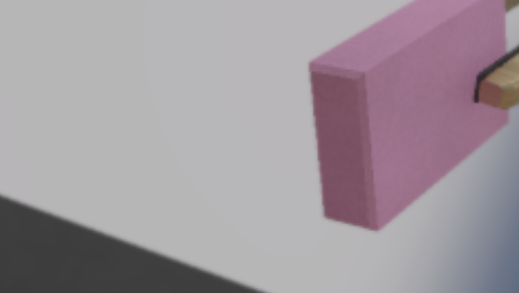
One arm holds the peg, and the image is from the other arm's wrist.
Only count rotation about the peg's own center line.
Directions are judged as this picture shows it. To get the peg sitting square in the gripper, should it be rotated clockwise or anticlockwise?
Clockwise
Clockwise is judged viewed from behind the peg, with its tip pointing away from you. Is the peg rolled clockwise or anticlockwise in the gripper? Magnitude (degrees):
Clockwise, 12°
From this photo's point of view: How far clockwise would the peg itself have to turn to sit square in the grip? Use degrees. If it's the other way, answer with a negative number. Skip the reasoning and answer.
12
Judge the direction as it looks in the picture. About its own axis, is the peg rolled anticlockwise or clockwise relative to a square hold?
Anticlockwise
